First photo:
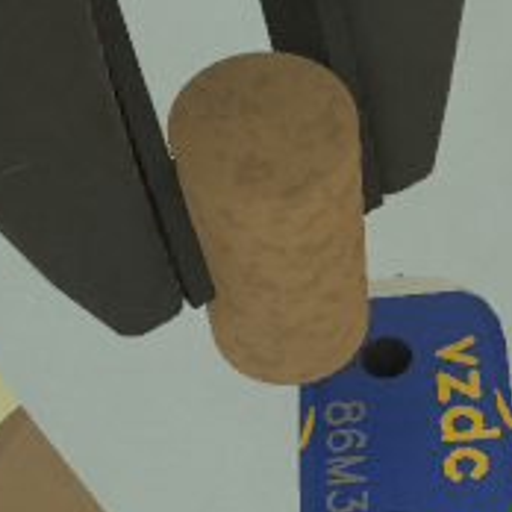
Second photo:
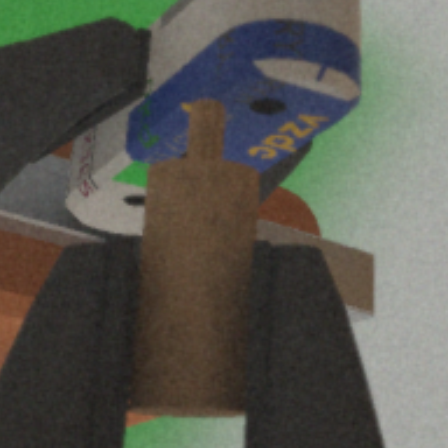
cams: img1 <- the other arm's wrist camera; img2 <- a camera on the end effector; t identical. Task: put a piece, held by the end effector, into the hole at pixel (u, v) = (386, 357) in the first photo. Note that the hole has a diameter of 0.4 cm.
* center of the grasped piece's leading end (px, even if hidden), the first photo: x=297, y=364
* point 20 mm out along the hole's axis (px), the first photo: x=359, y=187
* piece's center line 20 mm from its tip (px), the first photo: x=276, y=220
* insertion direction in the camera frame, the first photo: [-0.02, 0.62, 0.78]
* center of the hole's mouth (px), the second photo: x=268, y=106
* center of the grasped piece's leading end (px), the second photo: x=208, y=103
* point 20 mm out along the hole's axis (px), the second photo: x=261, y=290
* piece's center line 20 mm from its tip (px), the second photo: x=196, y=299
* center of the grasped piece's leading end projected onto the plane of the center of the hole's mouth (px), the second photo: x=208, y=93
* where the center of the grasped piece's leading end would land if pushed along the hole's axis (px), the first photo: x=299, y=373
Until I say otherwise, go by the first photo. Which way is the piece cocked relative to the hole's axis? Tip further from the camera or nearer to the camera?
further
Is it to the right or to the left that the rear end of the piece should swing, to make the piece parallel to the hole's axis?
left
